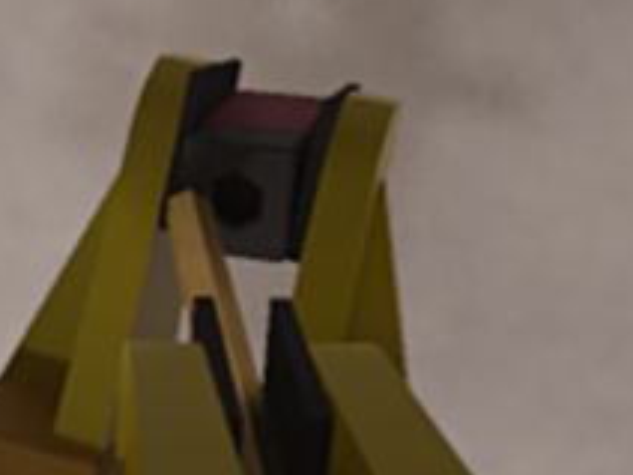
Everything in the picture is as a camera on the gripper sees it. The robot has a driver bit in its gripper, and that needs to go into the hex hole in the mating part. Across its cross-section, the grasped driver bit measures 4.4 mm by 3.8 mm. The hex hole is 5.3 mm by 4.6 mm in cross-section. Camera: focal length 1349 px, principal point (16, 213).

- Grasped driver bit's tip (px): (187, 209)
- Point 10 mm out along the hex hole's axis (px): (210, 232)
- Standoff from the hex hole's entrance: 1.6 mm
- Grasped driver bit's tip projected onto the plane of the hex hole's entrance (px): (191, 204)
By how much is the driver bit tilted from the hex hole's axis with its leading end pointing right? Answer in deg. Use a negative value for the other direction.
-19
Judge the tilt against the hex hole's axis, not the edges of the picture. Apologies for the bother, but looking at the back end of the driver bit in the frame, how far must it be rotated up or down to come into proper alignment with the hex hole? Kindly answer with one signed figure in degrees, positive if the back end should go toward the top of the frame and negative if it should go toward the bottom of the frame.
+6°
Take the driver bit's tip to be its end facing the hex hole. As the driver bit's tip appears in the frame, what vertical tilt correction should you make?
Tip tilted down
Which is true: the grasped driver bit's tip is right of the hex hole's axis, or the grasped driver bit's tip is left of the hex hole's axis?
Left
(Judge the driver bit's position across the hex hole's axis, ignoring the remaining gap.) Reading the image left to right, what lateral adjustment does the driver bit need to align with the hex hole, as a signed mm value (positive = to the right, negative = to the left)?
+4.1 mm
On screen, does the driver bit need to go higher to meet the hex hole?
Yes
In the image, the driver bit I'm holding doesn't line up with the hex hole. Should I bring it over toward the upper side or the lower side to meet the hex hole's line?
upper
